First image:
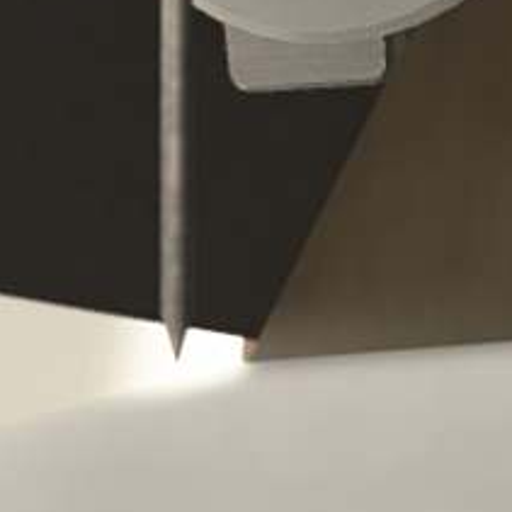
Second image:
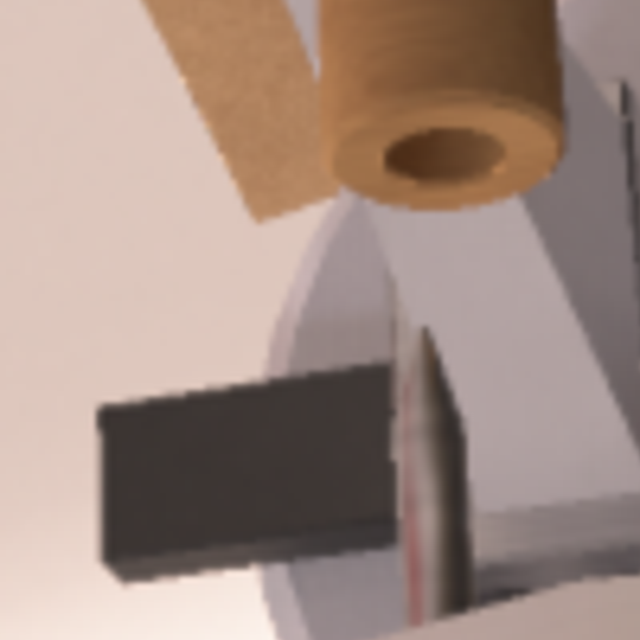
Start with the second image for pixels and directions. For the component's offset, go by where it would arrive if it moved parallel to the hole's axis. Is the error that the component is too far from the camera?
Yes
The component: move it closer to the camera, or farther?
Closer
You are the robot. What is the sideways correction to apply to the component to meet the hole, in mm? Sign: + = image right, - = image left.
+1 mm
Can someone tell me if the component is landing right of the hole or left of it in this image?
It's landing left of it.
